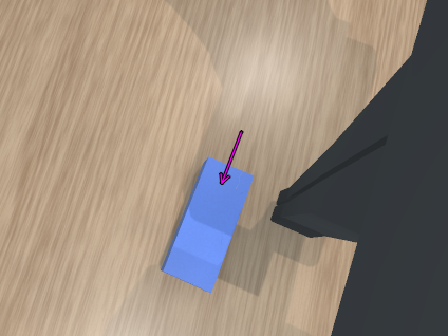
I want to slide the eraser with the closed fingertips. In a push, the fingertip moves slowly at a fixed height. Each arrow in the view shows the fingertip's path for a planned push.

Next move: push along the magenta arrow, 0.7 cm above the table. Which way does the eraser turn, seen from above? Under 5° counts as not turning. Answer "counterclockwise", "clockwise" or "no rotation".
no rotation
